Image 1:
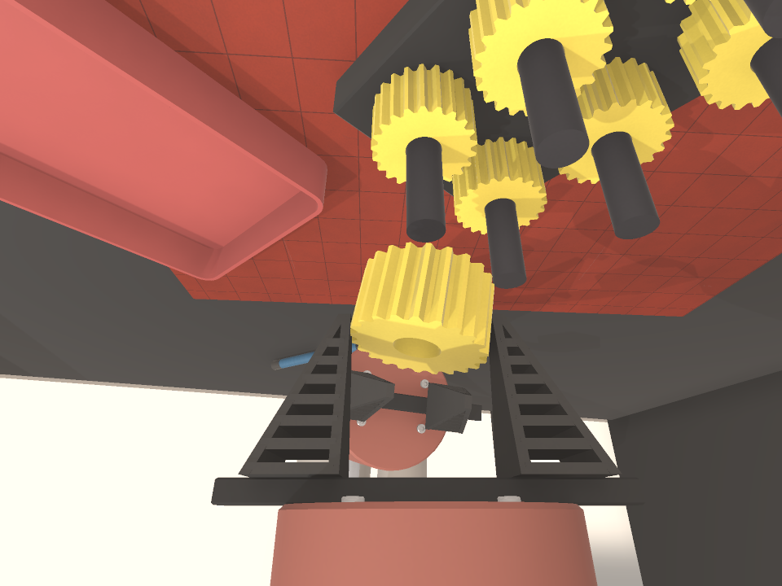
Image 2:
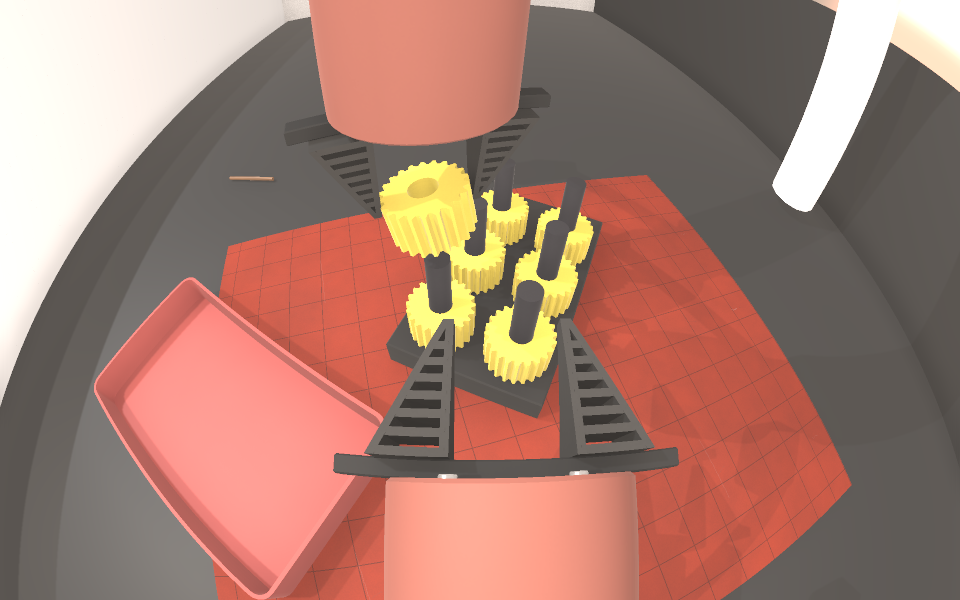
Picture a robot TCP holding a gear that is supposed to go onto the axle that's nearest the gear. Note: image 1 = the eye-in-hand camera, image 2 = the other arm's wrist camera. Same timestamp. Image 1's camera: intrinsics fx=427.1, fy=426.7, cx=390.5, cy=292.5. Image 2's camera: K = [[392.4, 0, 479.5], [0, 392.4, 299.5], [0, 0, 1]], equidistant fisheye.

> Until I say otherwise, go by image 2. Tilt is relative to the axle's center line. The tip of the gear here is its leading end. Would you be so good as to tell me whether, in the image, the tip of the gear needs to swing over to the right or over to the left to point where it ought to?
It needs to swing 10° over to the left.
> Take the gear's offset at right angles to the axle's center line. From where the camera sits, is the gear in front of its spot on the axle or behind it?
behind
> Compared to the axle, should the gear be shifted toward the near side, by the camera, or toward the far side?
Toward the near side, 2.0 mm.
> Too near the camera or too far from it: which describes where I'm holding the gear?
Too far from it.
